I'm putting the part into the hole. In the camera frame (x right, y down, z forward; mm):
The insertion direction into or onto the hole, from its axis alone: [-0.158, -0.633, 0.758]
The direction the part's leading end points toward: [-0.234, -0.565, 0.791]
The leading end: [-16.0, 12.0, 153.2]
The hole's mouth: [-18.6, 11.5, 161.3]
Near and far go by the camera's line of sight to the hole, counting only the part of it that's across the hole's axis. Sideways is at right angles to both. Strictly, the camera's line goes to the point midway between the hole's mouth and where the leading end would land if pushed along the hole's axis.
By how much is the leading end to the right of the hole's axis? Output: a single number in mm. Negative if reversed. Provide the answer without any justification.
2

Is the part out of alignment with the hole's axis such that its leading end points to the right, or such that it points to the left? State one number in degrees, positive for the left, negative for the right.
4.5

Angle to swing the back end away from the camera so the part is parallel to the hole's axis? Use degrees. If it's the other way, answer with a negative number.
4.2

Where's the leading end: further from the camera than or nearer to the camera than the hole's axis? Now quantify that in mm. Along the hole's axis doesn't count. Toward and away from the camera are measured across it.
5 mm nearer
